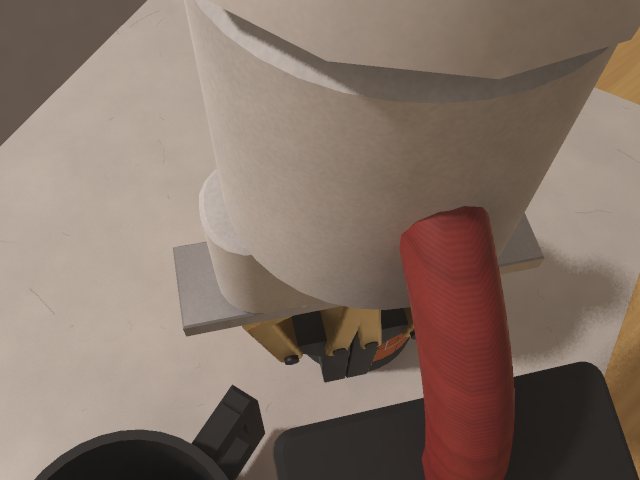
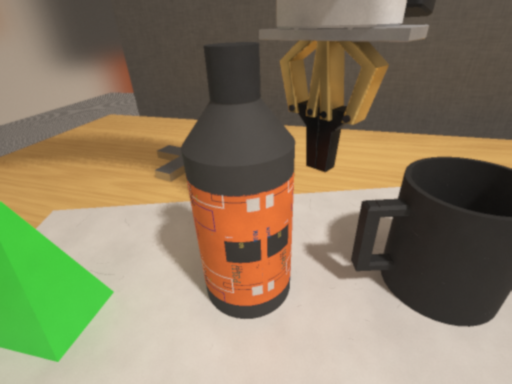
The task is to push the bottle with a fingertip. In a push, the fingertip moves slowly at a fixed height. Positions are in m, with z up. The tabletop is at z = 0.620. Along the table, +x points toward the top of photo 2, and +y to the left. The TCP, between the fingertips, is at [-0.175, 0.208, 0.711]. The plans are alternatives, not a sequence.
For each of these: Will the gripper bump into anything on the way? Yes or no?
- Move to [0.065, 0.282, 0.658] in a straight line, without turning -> No
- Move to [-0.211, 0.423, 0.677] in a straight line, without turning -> Yes
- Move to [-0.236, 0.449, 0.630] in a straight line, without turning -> Yes
